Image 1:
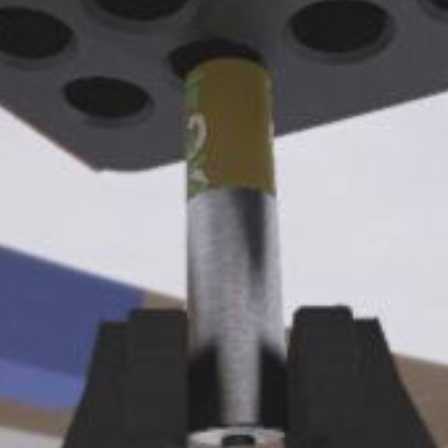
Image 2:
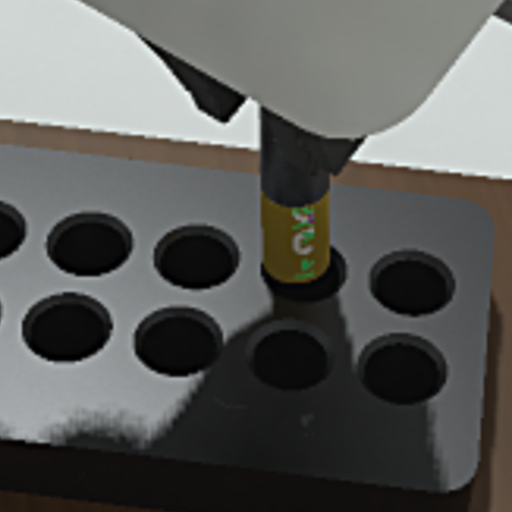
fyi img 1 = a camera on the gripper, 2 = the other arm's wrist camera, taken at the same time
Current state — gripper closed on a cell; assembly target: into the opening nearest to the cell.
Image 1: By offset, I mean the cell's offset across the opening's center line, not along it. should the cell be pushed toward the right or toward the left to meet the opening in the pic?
toward the left
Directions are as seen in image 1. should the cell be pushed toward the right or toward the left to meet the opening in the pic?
toward the left
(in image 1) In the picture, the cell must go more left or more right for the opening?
More left
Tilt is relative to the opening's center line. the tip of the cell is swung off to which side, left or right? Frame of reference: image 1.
left
